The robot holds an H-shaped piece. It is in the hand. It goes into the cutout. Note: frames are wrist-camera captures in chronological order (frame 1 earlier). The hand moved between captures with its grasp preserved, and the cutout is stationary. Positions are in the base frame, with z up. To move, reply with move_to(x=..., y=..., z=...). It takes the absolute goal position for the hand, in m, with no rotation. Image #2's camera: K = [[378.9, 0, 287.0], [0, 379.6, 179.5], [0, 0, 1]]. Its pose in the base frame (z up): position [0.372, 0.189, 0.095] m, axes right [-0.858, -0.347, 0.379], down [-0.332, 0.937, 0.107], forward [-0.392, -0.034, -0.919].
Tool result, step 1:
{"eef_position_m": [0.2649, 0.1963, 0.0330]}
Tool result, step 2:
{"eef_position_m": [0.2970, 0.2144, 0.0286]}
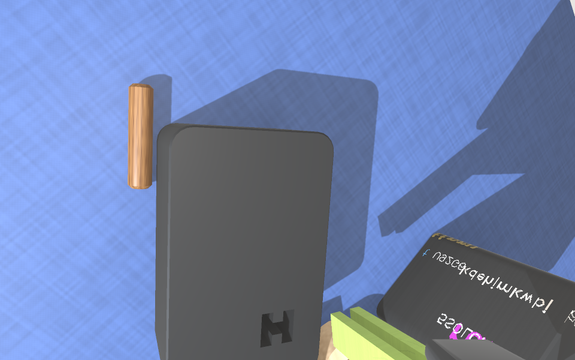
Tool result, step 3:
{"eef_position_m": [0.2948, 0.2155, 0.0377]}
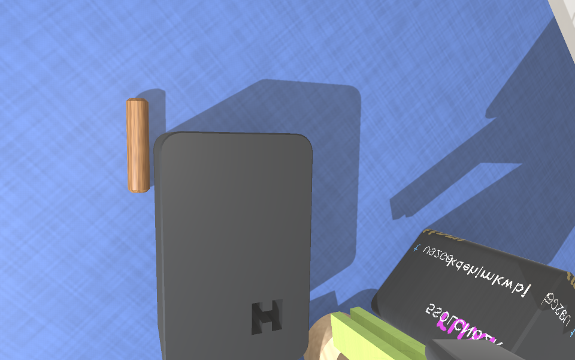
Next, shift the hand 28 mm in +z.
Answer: move_to(x=0.2948, y=0.2155, z=0.0657)

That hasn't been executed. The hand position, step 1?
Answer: [0.2649, 0.1963, 0.0330]
